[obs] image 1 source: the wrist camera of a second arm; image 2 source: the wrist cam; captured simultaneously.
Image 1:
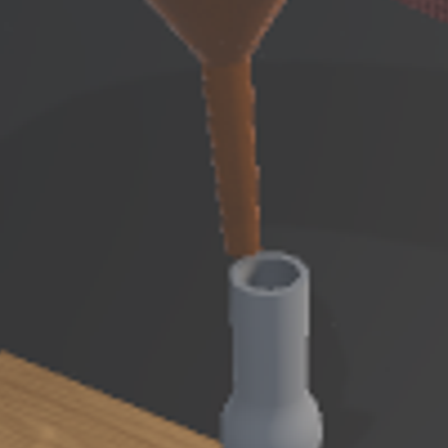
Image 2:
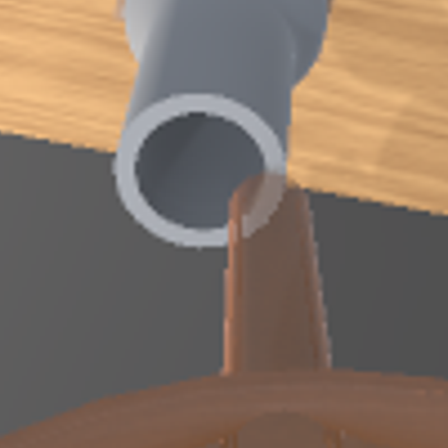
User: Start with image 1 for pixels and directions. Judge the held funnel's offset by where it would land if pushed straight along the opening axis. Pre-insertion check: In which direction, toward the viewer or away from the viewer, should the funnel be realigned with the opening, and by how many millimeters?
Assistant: Toward the viewer, 4.6 mm
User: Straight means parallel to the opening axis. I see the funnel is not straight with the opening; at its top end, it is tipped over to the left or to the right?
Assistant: It is tipped to the left.
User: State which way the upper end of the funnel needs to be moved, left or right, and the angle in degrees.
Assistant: Right, 3 degrees
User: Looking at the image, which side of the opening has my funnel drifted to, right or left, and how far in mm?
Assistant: Left, 5.4 mm
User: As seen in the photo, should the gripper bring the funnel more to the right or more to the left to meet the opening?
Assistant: It should bring it more to the right.
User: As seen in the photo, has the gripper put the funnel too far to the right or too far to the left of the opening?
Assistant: It has put it too far to the left.
